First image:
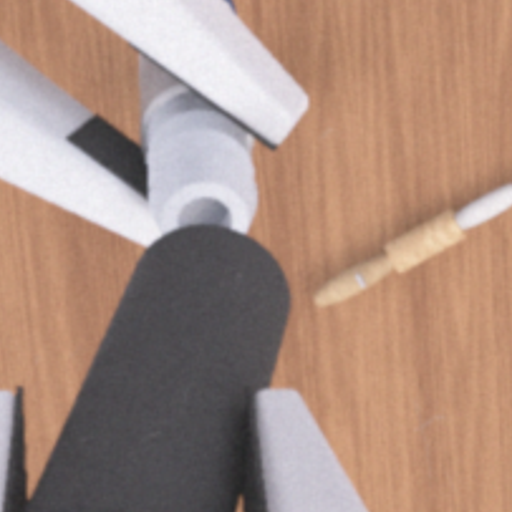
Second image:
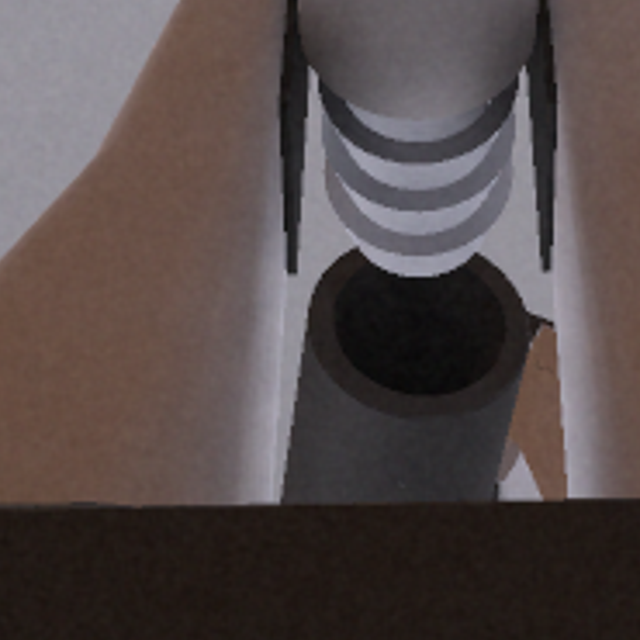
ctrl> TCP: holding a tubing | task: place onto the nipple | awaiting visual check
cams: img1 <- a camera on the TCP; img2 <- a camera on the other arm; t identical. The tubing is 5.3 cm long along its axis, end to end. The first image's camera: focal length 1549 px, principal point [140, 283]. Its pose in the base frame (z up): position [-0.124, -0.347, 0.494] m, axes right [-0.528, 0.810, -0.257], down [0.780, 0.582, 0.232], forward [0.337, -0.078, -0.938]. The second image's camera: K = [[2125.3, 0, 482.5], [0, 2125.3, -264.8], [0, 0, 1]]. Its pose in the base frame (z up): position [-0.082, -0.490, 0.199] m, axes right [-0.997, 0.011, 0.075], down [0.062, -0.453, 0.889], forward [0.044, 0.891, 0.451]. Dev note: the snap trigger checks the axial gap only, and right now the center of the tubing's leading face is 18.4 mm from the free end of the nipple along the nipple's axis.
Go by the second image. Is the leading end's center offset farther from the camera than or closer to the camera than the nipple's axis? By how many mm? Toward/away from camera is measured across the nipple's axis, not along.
0.0 mm

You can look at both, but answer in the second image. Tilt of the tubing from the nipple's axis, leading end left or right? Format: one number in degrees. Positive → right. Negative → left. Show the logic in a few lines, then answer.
Leading end at [419, 321]
20 mm back along its center line: [392, 460]
If it were straight, that would be at [420, 423]
The difference has a component of 27.9 px left
At about 11.11 px/mm, that's 27.9 / 11.11 = 2.5 mm
Its back end leans asin(2.5 / 20) = 7° that way, so its leading end points right
So: +7

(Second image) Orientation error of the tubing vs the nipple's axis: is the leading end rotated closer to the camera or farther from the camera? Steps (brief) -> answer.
Leading end at [419, 321]
20 mm back along its center line: [392, 460]
If it were straight, that would be at [420, 423]
The difference has a component of 39.2 px closer to the camera
At about 10.73 px/mm, that's 39.2 / 10.73 = 3.7 mm
Its back end leans asin(3.7 / 20) = 11° that way, so its leading end points farther from the camera
So: farther

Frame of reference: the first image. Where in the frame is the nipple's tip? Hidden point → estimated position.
[204, 221]

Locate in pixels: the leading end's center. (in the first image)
[211, 294]

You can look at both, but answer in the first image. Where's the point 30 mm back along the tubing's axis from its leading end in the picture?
[157, 443]

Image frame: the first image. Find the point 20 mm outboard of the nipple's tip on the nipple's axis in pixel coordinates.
[211, 301]

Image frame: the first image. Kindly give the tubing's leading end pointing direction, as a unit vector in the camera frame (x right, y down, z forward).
[0.22, -0.49, 0.84]

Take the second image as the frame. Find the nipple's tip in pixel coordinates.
[419, 211]

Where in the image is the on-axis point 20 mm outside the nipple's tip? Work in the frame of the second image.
[419, 330]

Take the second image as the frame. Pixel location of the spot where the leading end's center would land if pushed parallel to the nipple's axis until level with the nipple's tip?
[419, 211]

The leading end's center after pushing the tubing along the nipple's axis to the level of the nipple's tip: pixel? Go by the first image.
[204, 221]
